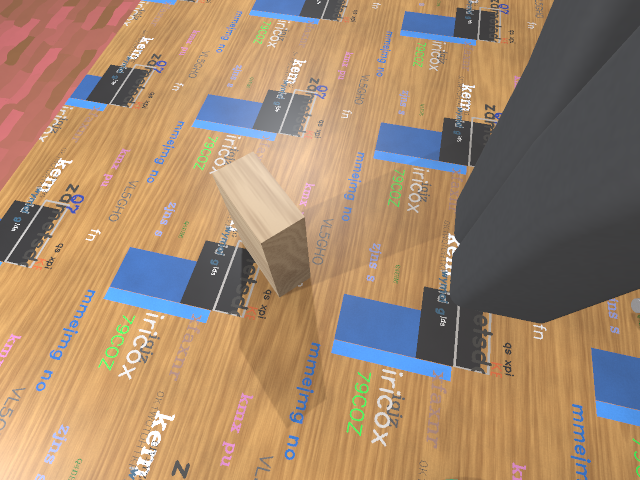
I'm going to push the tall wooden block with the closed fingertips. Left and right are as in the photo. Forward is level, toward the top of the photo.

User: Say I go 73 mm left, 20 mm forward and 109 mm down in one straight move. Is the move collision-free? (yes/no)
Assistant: yes
